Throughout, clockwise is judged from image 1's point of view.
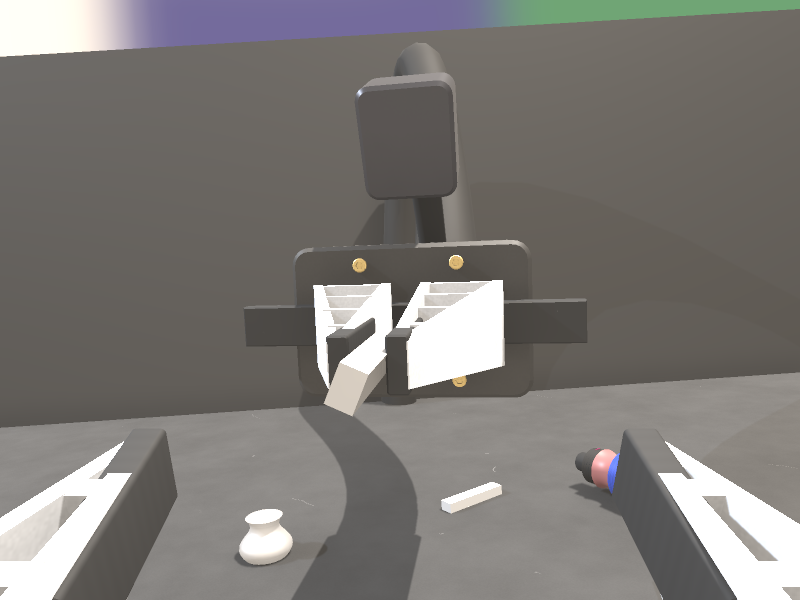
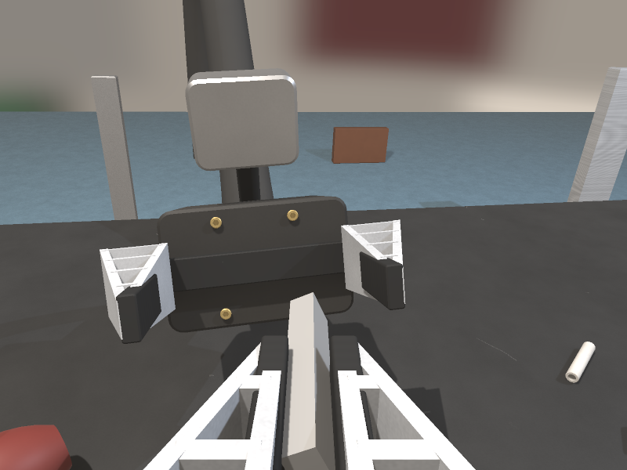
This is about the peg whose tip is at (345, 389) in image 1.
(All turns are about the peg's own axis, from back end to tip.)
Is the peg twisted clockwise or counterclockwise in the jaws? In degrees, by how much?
24° clockwise
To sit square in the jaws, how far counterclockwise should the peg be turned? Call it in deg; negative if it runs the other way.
24
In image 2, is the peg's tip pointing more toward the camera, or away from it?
Away
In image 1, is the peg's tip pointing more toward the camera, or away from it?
Toward
